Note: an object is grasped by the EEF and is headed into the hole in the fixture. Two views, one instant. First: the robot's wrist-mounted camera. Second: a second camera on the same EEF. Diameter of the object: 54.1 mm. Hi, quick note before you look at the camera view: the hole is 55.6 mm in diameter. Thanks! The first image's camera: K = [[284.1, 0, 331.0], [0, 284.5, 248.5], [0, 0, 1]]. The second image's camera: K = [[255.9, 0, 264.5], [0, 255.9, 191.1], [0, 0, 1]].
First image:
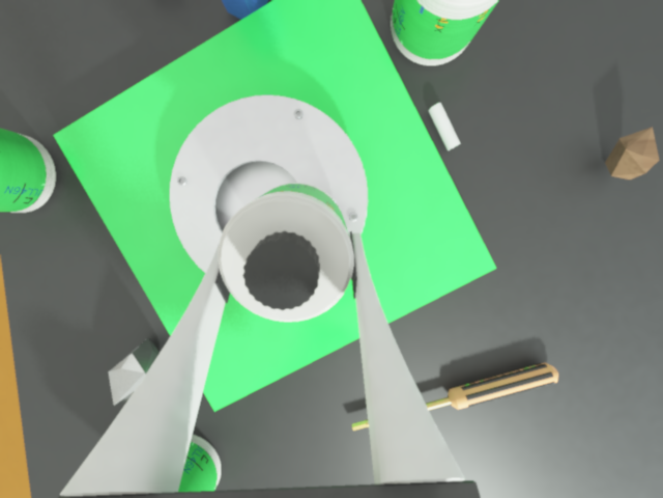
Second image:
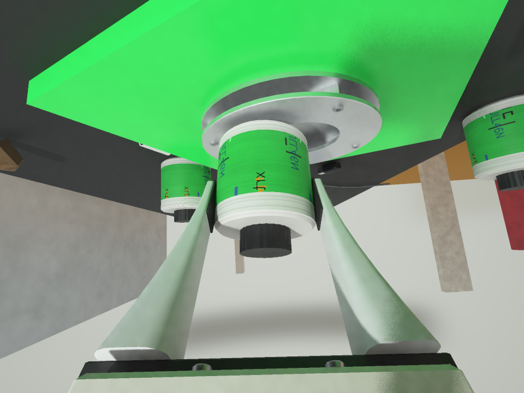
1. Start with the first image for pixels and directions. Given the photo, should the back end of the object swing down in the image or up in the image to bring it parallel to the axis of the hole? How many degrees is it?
Up, 14°
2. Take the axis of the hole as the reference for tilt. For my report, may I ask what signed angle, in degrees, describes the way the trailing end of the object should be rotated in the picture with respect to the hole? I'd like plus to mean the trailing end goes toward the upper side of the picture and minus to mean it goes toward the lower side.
+14°
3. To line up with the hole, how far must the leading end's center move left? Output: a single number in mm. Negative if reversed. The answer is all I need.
25.1
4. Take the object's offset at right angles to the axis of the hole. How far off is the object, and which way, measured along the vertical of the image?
13.6 mm toward the bottom
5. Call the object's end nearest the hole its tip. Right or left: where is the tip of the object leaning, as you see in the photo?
left
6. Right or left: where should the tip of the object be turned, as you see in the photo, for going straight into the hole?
right
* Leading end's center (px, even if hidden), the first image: [298, 230]
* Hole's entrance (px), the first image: [258, 207]
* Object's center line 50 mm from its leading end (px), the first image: [287, 260]
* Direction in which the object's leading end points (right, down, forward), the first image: [-0.02, -0.31, 0.95]
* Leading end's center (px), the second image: [263, 146]
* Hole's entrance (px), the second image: [298, 140]
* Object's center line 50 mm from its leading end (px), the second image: [265, 223]
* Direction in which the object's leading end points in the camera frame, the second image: [-0.02, -0.91, 0.41]
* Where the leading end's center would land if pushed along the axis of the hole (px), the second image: [262, 134]
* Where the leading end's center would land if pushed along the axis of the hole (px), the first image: [300, 230]
